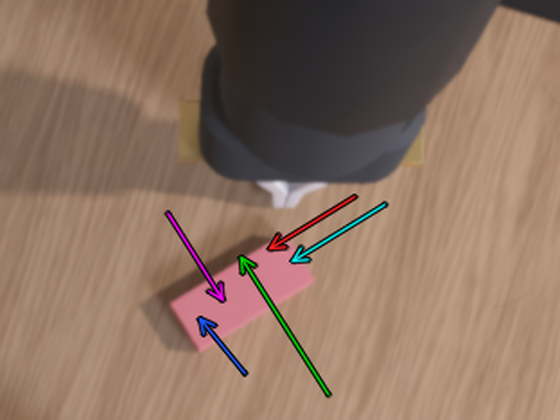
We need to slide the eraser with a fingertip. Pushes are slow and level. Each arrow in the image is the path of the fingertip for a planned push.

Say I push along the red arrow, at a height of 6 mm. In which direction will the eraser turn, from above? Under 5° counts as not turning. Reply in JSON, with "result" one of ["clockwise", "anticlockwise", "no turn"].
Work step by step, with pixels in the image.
The push goes from [355, 196] to [270, 248].
In the image, it goes mostly left.
The center of mass is at [241, 293].
The push's line passes above the center of mass.
Pushing left, above the center of mass, turns it counterclockwise.
Answer: {"result": "anticlockwise"}
